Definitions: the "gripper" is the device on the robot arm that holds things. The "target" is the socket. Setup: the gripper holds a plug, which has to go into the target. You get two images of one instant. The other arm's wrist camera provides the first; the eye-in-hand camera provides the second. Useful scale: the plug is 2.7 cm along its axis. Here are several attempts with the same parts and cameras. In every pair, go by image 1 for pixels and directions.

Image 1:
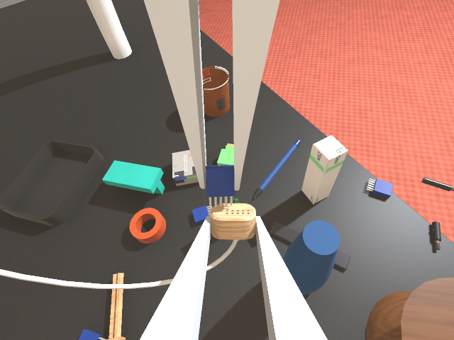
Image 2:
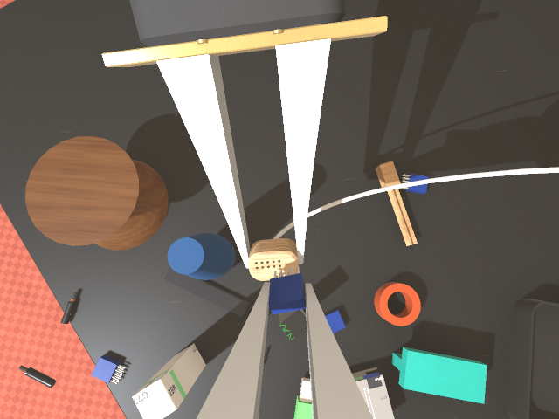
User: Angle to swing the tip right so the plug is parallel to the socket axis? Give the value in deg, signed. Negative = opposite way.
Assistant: 0
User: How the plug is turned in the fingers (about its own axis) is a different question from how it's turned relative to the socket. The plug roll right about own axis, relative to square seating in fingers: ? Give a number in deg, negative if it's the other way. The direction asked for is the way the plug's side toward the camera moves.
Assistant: 15
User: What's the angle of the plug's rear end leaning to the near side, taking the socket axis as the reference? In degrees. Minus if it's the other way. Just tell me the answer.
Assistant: -7
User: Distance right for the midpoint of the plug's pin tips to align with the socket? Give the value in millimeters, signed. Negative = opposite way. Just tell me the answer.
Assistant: 11
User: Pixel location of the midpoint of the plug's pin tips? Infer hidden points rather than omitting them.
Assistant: [220, 204]
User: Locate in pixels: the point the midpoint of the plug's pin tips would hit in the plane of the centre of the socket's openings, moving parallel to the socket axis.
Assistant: [220, 208]

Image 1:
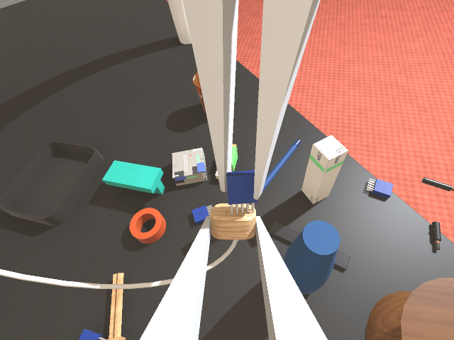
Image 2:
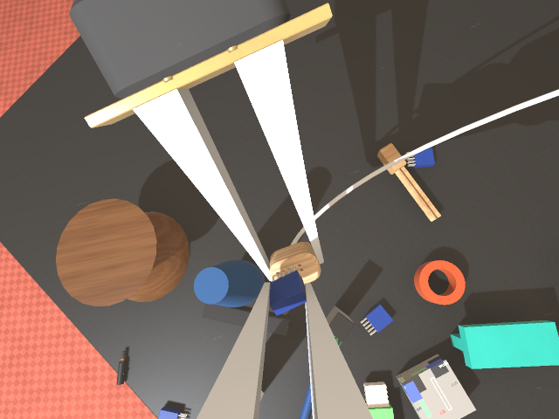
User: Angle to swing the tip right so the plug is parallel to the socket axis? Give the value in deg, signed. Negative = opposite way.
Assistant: -2
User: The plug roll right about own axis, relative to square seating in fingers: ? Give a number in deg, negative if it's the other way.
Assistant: 28
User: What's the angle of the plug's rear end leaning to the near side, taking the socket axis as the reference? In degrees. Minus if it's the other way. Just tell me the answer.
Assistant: -3
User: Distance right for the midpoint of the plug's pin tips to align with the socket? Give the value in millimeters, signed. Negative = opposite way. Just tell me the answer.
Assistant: -3
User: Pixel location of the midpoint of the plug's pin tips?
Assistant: [242, 211]
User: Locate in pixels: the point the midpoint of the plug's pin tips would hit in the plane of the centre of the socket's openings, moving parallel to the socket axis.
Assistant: [242, 211]

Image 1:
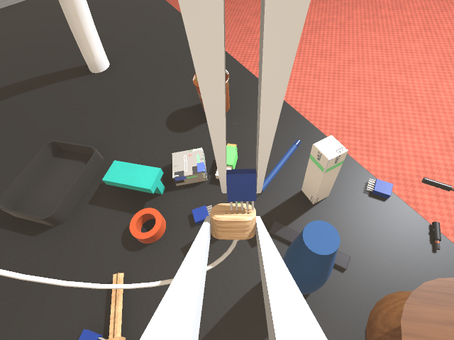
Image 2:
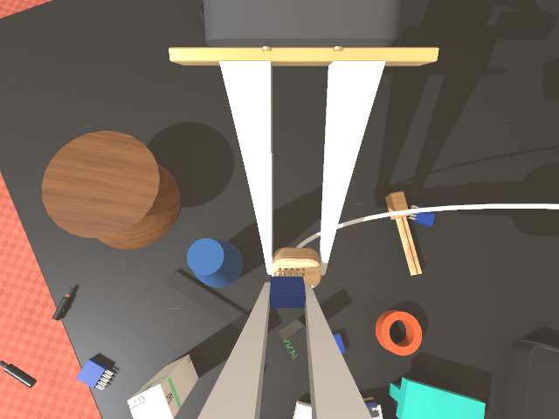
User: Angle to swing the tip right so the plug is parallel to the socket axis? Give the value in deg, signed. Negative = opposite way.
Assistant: -2
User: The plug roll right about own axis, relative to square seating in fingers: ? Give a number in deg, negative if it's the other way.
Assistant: 0
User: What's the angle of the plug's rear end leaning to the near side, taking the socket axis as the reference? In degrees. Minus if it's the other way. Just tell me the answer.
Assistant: 1
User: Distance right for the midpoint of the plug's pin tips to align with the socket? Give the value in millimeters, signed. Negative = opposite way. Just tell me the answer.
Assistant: -3
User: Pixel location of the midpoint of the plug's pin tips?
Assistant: [242, 208]
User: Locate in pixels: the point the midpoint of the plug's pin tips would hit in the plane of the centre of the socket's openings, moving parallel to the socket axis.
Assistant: [242, 210]

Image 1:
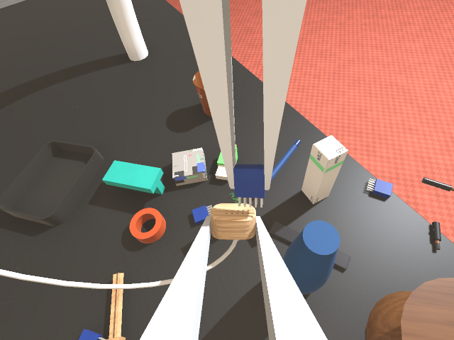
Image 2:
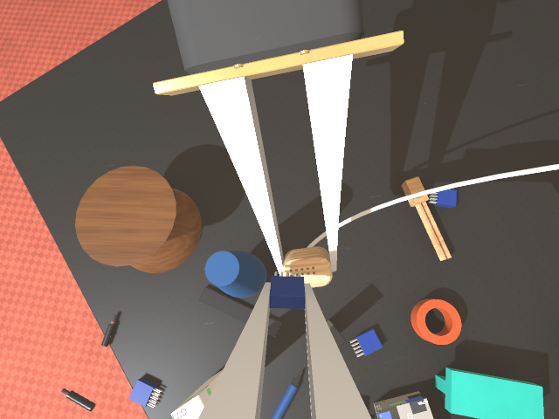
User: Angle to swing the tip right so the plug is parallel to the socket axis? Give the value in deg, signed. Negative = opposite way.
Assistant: -3
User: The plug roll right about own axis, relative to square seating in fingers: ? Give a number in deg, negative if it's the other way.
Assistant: 0
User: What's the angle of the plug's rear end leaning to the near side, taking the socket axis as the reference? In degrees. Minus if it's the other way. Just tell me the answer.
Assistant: -1
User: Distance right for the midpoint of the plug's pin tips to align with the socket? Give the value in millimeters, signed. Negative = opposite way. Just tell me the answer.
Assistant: -9
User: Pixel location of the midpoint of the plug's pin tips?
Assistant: [250, 205]
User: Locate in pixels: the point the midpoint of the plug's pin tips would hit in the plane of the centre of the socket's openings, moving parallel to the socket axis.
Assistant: [250, 213]

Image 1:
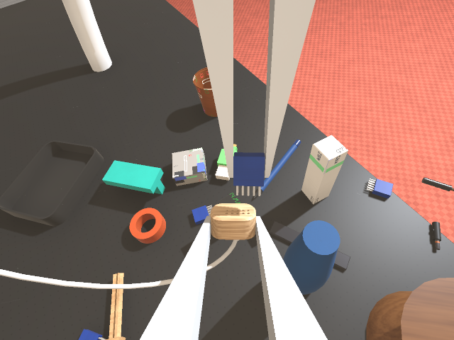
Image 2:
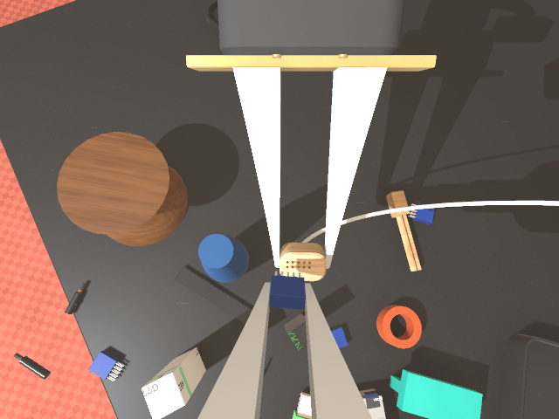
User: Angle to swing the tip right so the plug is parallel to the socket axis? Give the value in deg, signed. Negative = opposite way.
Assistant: 0
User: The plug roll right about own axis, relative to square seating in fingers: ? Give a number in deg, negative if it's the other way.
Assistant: -4
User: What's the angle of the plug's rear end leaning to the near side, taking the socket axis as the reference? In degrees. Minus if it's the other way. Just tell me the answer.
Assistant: 0
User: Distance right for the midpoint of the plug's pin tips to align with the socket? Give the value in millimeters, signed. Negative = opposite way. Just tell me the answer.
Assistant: -7
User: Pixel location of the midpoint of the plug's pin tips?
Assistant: [248, 193]
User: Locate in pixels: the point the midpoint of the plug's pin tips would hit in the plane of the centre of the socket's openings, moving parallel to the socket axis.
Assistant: [247, 212]

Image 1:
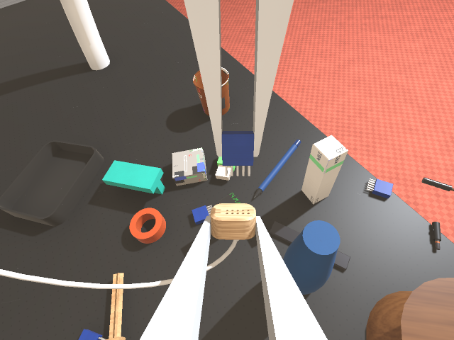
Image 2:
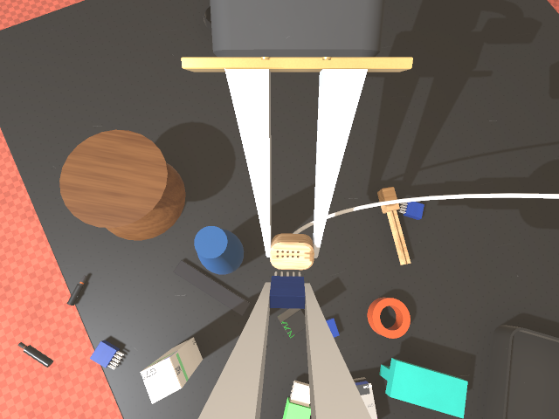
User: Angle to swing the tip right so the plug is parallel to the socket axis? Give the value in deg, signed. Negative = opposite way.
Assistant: 0
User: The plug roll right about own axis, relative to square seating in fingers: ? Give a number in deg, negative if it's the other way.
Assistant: 0
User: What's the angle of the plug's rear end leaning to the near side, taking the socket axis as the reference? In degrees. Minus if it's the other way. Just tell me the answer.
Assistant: 0
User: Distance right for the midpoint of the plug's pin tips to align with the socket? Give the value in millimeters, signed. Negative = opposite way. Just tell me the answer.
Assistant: 0
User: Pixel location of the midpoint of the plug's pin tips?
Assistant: [237, 174]
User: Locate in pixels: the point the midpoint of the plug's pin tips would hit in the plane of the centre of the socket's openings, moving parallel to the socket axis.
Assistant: [237, 211]
